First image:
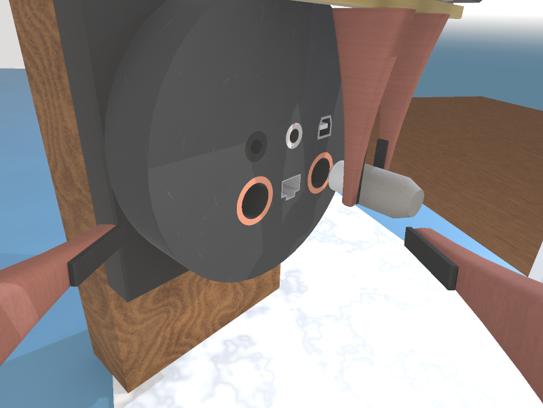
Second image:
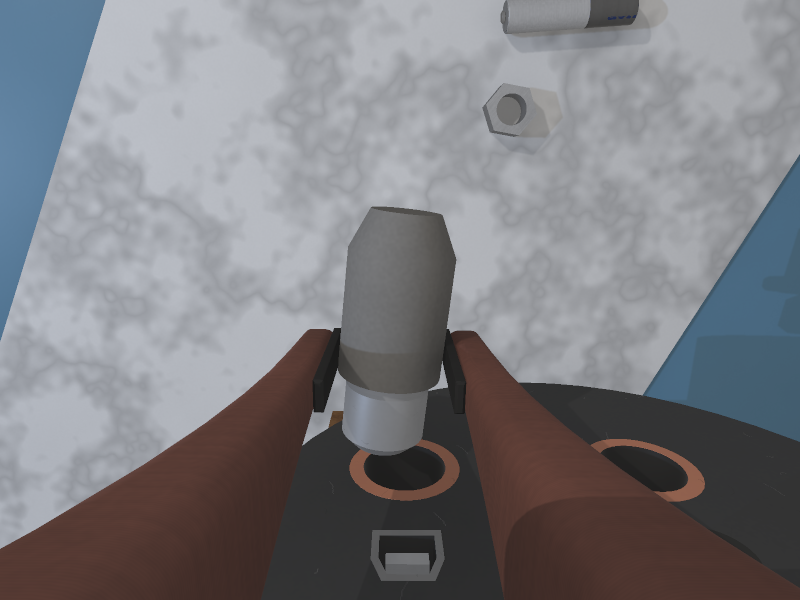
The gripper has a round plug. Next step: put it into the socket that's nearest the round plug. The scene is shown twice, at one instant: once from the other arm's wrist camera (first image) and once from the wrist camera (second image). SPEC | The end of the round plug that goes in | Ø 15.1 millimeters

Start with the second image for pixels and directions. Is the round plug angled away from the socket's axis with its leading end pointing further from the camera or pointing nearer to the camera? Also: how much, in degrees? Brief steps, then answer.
Leading end at (381, 439)
30 mm back along its center line: (398, 285)
If it were straight, that would be at (381, 284)
The difference has a component of 0.2 px nearer to the camera
At about 1.25 px/mm, that's 0.2 / 1.25 = 0.2 mm
Its back end leans asin(0.2 / 30) = 0° that way
So: 0°
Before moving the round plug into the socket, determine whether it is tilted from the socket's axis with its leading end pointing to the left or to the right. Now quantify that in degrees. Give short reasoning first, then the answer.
Leading end at (381, 439)
30 mm back along its center line: (398, 285)
If it were straight, that would be at (381, 284)
The difference has a component of 16.7 px to the right
At about 5.76 px/mm, that's 16.7 / 5.76 = 2.9 mm
Its back end leans asin(2.9 / 30) = 6° that way, so its leading end points to the left
So: left, 6°
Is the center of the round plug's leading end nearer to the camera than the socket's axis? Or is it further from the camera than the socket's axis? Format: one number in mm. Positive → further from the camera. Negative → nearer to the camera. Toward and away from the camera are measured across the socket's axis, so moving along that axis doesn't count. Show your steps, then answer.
The second image: leading end at (381, 439), socket at (404, 465)
The first image: leading end at (334, 174), socket at (320, 173)
Let g be the gap along the axis, d the offset away from the second image's camera, and s the offset to the right in the second image
s ≈ -4.5 mm
In the second image it looks 4.5 mm out along the axis: 0.84 g + 0.54 d + 0.01 s = 4.5
In the first image it looks -1.8 mm across the axis (down is positive): 0.91 d + 0.41 s = -1.8
Solving: g = 5.4 mm, d = 0.0 mm
So: 0.0
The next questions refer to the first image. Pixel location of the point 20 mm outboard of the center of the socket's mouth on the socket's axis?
(356, 184)
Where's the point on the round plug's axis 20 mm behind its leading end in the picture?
(369, 186)
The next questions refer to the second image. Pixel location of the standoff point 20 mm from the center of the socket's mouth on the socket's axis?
(406, 367)
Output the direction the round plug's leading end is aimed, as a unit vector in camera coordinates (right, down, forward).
[-0.11, 0.96, 0.25]
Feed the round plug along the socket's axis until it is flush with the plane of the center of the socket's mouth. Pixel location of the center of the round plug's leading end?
(381, 465)
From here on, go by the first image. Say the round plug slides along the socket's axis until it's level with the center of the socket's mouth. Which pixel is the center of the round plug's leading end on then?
(325, 171)
